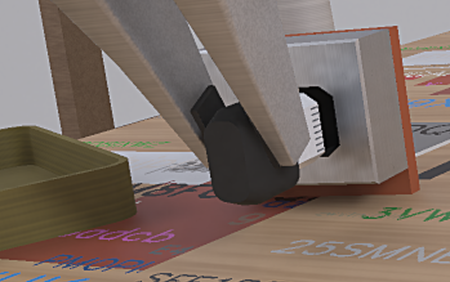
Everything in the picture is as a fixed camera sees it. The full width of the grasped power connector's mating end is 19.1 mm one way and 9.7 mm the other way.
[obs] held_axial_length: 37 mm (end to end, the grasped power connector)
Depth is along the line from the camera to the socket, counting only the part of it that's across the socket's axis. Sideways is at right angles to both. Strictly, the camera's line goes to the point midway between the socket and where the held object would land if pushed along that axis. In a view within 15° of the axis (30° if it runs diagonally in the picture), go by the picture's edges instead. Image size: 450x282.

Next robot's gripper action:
It's lined up and straight, so guide it straight in.
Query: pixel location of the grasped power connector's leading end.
(306, 127)
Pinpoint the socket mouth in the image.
(320, 121)
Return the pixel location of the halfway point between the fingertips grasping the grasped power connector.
(259, 156)
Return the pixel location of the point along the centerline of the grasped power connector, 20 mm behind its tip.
(265, 145)
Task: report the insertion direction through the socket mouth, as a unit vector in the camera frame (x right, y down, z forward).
[0.41, -0.19, 0.89]
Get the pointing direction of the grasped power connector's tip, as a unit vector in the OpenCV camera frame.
[0.41, -0.19, 0.89]
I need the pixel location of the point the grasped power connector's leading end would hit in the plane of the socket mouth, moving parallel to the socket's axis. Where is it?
(320, 121)
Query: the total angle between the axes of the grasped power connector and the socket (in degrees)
0
